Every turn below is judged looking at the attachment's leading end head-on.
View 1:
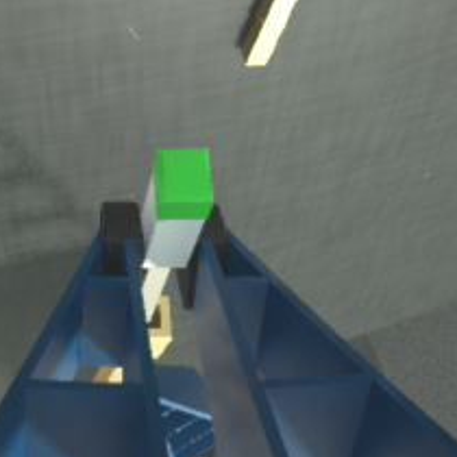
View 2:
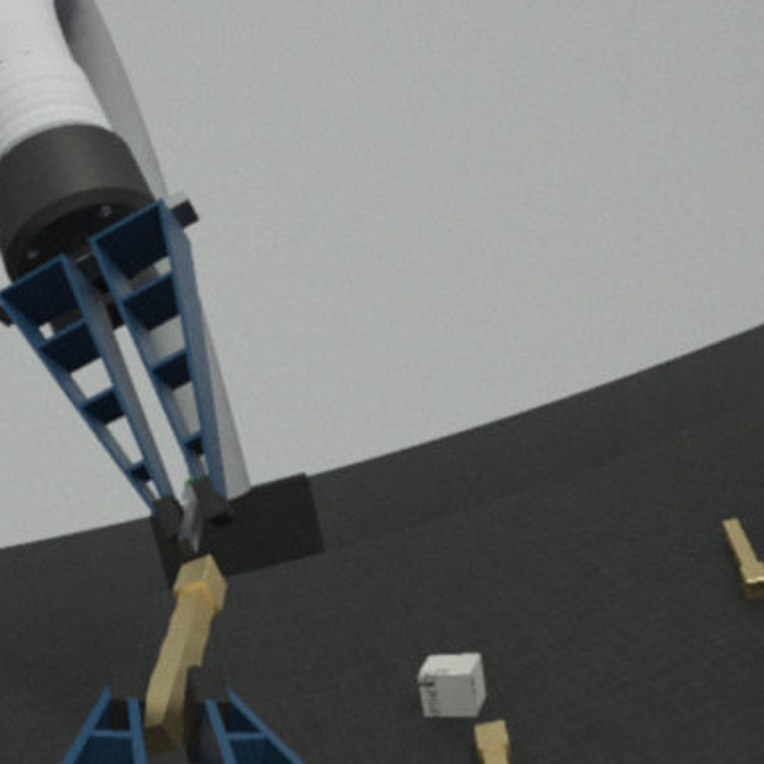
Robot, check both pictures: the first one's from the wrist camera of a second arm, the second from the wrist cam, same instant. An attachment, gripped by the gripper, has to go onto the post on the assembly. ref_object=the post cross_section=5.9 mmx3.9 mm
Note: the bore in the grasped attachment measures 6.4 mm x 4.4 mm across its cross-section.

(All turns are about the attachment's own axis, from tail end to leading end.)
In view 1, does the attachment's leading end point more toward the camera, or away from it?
Toward

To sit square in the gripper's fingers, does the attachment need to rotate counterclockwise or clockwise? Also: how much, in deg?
Counterclockwise, 32 degrees
